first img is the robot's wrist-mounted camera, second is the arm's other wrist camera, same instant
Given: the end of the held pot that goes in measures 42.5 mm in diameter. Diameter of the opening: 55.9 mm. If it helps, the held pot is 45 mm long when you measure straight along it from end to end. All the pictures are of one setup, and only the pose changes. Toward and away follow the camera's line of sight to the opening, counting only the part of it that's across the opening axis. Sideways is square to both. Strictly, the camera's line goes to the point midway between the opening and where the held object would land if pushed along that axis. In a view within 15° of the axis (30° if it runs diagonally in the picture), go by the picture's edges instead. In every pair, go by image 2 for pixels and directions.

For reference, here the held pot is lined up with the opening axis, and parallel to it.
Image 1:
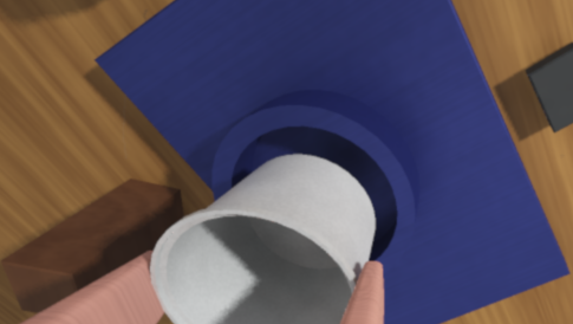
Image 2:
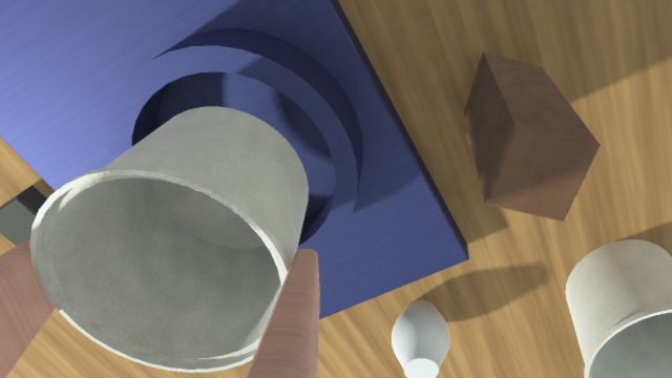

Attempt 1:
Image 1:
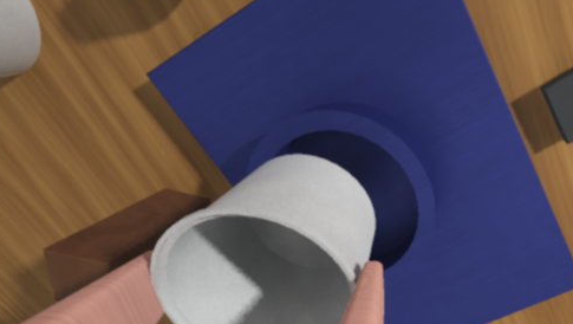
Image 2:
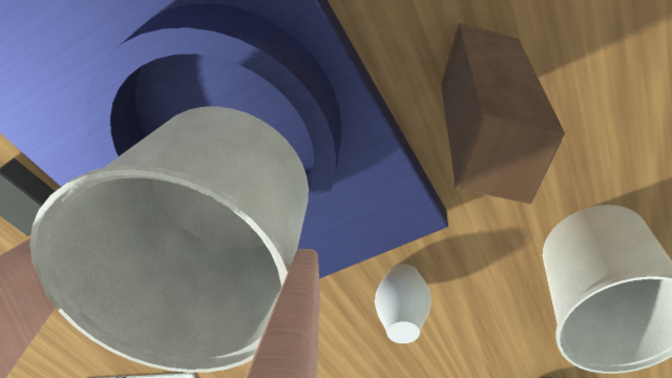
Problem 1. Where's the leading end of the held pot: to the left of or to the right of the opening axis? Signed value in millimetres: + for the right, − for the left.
6.7
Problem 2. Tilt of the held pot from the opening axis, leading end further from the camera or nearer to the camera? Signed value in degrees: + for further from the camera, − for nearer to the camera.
4.8
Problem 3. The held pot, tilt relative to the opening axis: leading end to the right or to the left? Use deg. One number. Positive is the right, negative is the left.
4.4
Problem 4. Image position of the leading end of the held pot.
x=229, y=184
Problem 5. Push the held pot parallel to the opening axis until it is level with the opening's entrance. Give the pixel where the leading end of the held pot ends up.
x=240, y=160
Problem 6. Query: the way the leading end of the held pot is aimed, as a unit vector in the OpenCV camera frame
[0.00, -0.58, 0.82]

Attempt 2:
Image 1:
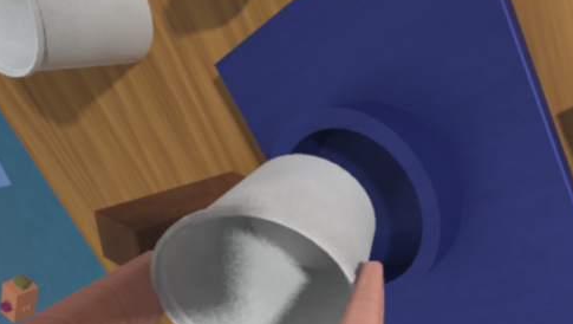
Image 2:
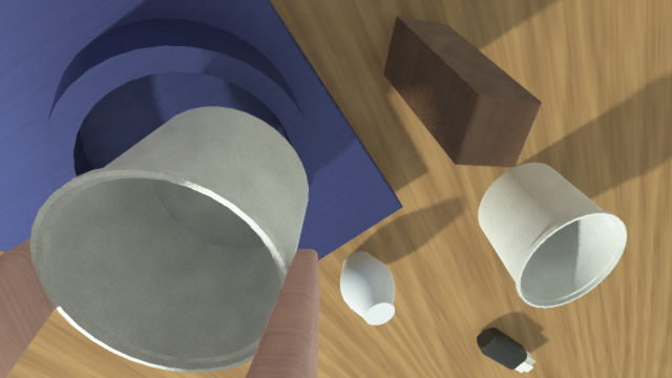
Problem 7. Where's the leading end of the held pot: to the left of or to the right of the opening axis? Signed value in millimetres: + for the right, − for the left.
8.8
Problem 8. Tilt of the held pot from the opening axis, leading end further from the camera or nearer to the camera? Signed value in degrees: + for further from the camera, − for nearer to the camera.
6.1
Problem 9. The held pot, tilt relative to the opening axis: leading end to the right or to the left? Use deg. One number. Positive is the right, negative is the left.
21.2
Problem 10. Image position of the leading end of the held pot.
x=229, y=184
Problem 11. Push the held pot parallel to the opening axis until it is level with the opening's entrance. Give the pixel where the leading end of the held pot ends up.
x=225, y=167
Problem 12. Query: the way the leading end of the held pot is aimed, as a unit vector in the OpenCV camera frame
[0.00, -0.58, 0.82]
